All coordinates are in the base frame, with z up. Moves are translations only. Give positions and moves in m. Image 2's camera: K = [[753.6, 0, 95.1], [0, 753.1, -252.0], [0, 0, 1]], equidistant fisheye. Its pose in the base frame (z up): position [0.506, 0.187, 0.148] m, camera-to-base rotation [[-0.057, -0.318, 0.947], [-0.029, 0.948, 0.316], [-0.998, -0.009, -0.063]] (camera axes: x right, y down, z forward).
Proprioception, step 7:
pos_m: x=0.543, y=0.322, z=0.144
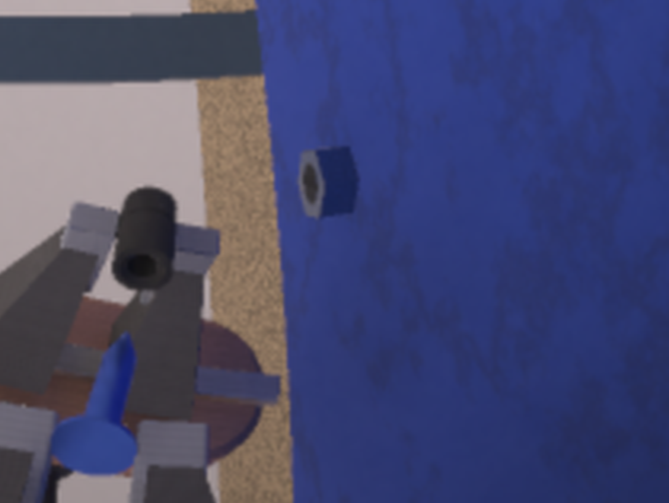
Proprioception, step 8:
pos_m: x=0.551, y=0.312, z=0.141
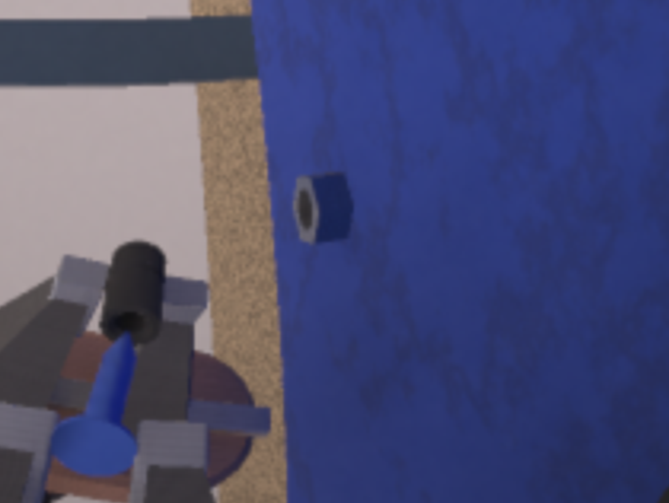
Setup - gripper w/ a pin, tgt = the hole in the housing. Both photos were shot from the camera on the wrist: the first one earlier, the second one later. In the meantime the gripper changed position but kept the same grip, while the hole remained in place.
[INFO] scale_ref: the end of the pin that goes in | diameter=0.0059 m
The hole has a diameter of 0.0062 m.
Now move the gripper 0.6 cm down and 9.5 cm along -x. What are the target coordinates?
x=0.456, y=0.312, z=0.135
